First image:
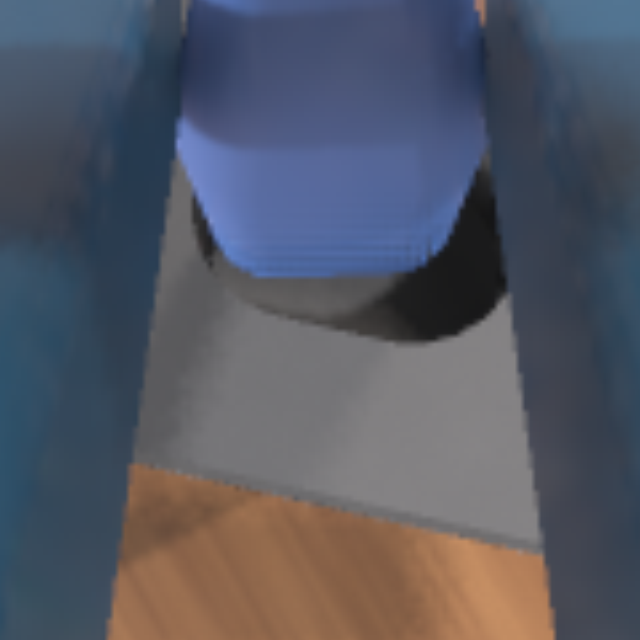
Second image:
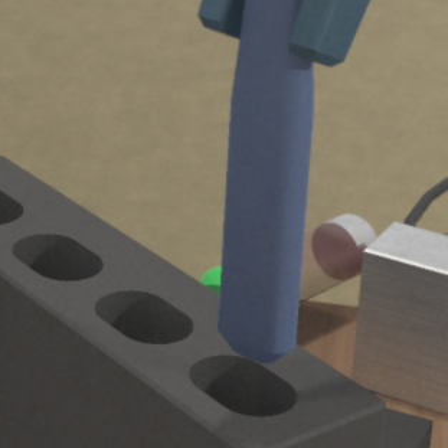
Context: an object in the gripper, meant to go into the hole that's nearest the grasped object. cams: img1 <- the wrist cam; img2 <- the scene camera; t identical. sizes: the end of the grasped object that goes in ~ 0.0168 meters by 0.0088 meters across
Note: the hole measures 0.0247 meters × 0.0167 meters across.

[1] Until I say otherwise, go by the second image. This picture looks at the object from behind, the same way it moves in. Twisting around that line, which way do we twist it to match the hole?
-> Clockwise.
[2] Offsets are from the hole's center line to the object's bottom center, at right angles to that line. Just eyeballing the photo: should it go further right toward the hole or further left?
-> It should go further left.
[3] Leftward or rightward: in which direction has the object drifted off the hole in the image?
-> Rightward
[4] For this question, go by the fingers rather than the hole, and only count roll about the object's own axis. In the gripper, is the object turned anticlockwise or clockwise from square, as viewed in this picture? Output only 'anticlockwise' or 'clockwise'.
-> anticlockwise
